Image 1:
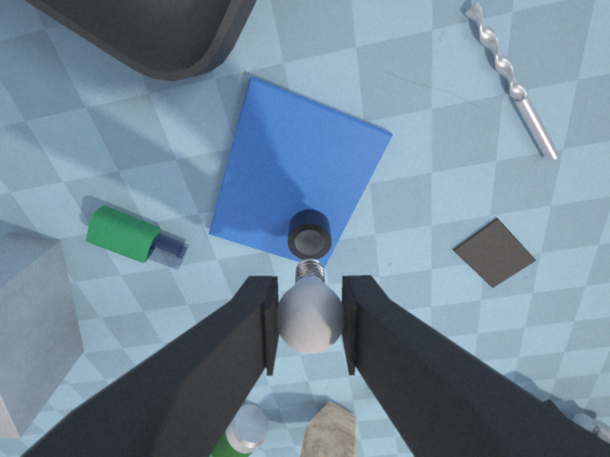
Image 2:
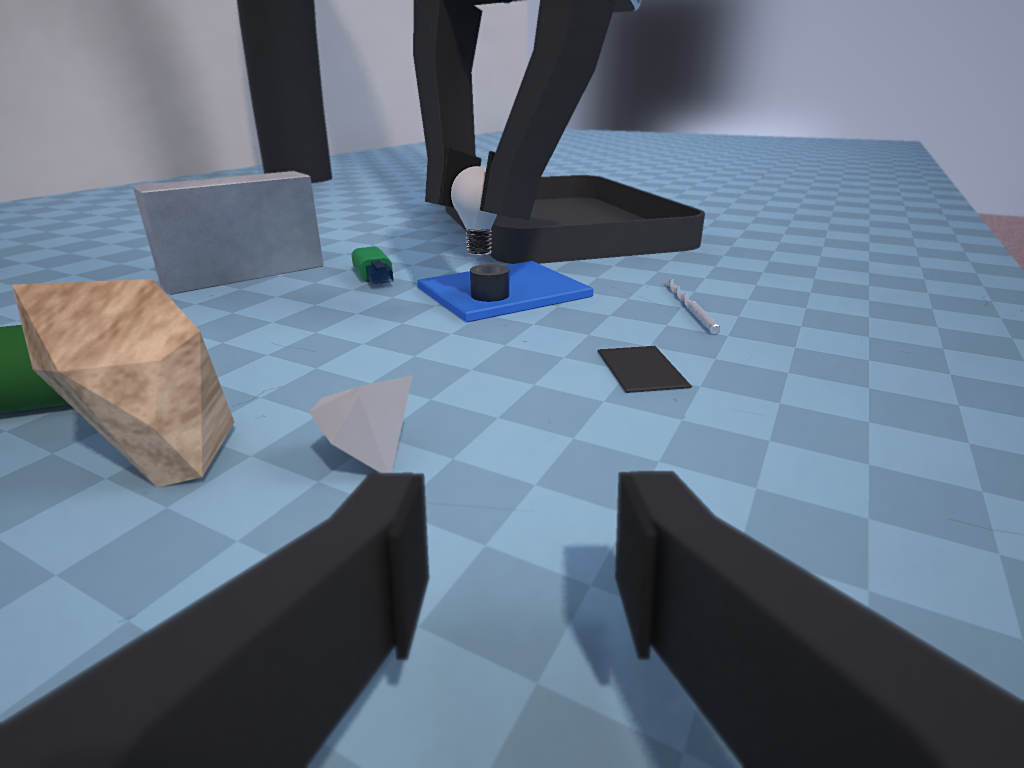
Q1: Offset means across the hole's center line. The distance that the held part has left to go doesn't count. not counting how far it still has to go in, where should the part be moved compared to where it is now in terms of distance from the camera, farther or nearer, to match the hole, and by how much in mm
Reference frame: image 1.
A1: nearer, 7 mm
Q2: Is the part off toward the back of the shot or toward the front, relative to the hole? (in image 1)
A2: Toward the back
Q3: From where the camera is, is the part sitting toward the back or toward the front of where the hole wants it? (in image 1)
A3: back
